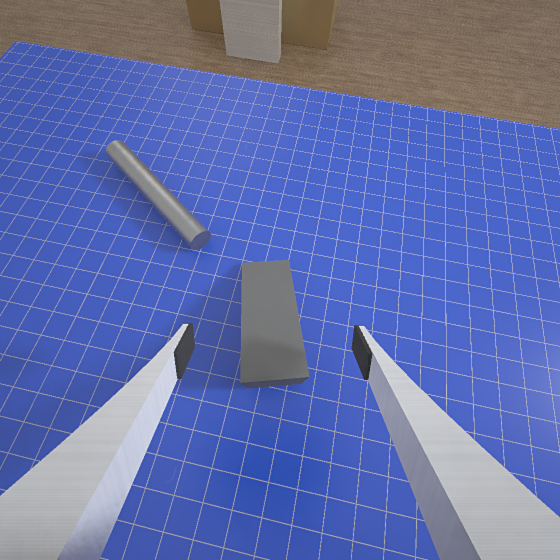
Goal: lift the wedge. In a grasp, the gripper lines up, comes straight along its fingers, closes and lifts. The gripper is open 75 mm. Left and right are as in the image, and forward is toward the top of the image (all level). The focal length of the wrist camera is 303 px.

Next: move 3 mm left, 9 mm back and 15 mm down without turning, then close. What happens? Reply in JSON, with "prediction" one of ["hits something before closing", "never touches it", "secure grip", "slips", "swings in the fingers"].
{"prediction": "secure grip"}

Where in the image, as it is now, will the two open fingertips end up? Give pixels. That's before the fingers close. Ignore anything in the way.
(194, 358) and (342, 359)

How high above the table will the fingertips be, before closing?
38 mm

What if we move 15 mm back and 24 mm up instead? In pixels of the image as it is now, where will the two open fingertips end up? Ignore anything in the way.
(175, 358) and (372, 360)

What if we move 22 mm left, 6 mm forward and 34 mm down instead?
(171, 338) and (300, 339)
